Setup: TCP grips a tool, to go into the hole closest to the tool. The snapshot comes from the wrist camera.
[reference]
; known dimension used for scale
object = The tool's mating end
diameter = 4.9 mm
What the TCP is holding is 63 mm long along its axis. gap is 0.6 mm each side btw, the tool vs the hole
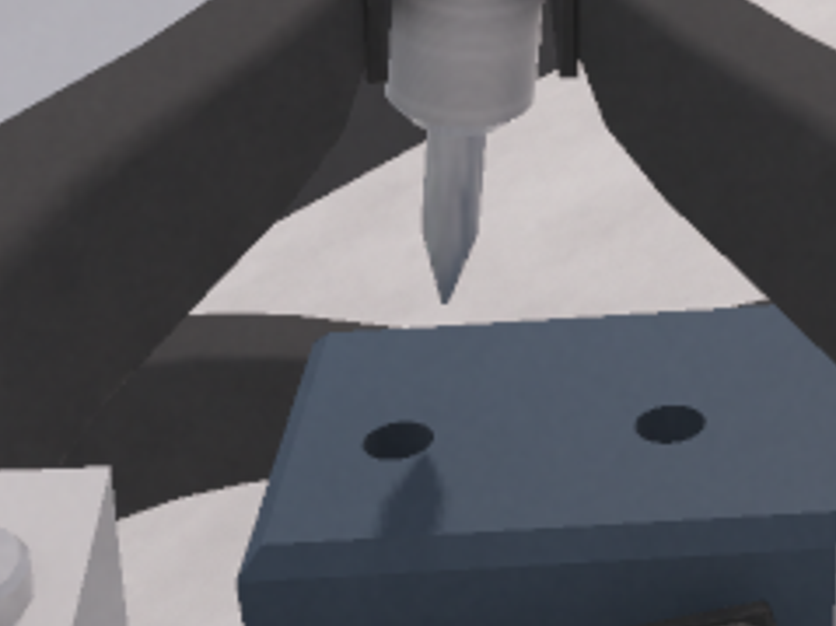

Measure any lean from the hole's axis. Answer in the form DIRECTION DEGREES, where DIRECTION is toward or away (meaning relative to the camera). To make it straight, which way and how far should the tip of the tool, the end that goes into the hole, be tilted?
toward 7
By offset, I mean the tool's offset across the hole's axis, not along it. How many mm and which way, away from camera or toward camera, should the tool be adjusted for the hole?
4.5 mm toward the camera.
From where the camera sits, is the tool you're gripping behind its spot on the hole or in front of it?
Behind
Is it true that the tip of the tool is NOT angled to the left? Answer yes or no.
no
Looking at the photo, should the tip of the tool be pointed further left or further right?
It should be pointed further right.
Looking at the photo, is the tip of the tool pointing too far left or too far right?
It's pointing too far left.
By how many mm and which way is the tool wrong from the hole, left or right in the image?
5.5 mm right
